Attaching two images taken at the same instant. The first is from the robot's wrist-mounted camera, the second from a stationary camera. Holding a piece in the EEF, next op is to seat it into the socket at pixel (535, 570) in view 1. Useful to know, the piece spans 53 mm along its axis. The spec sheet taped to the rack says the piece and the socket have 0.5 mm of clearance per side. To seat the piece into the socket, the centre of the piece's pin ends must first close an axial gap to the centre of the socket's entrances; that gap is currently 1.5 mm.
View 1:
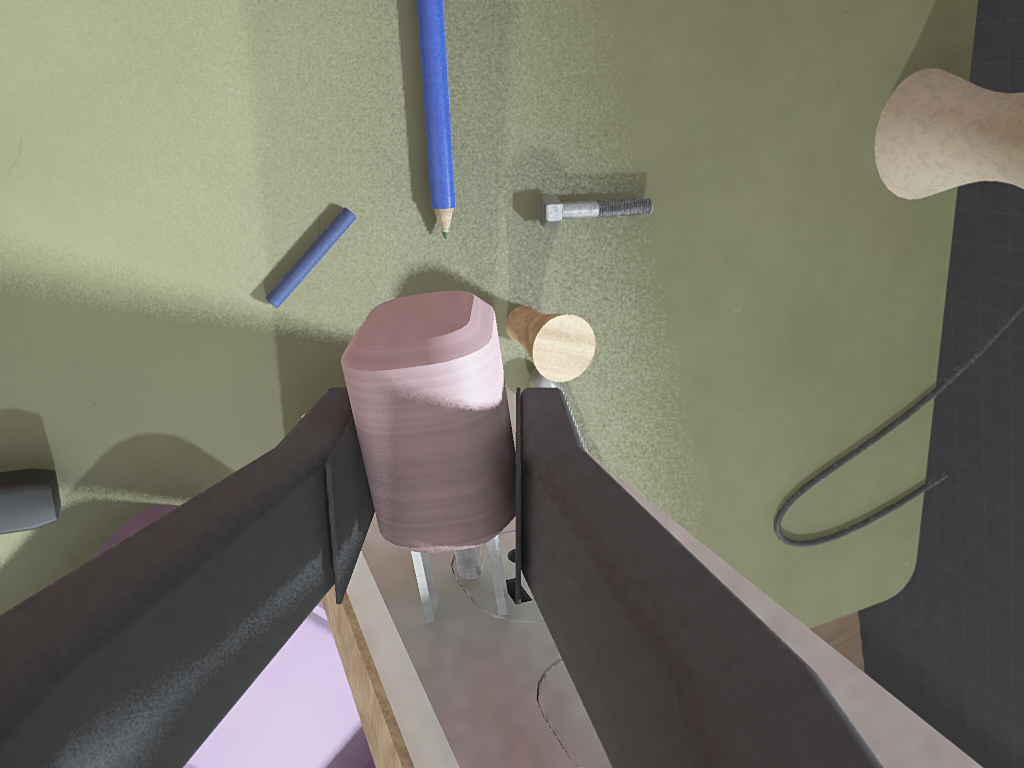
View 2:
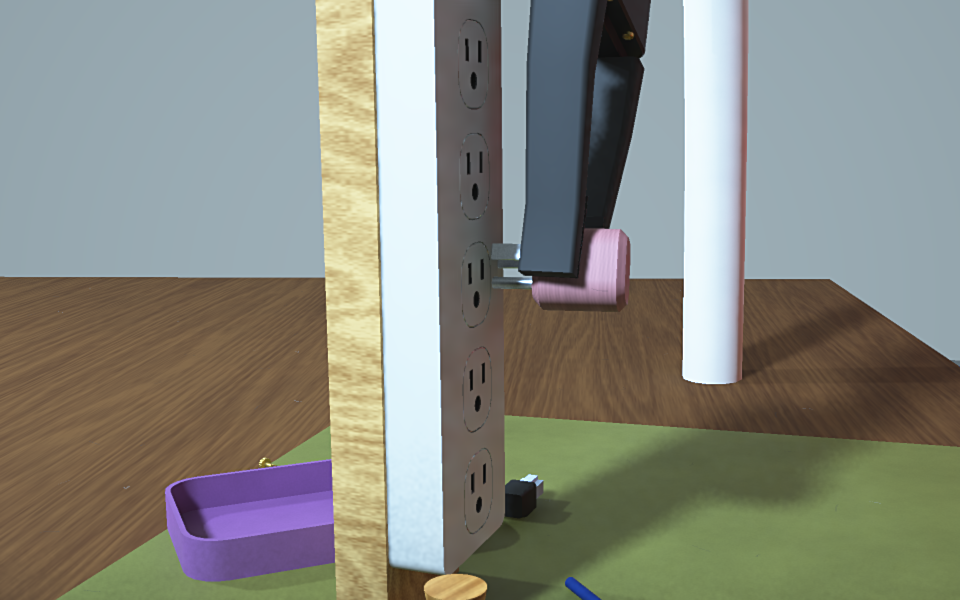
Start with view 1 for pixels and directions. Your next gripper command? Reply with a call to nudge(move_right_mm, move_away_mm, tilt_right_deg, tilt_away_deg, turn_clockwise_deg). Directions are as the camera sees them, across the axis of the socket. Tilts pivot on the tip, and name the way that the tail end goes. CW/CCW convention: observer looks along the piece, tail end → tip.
nudge(12.5, 9.7, 8, 3, -23)
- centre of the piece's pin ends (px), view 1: [469, 592]
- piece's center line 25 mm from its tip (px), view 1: [447, 471]
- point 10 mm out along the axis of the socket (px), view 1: [536, 524]
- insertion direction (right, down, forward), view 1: [0.00, 0.95, 0.31]
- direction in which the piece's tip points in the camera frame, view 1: [0.13, 0.92, 0.37]
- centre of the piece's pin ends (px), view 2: [493, 268]
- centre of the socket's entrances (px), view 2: [476, 284]
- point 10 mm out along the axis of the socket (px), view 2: [500, 285]
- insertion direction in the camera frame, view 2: [-0.93, -0.05, 0.37]
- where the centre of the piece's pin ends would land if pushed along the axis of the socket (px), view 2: [490, 268]
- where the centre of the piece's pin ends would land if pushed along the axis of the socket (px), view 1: [469, 599]
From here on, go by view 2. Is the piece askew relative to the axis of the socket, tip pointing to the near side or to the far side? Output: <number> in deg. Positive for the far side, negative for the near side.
-8
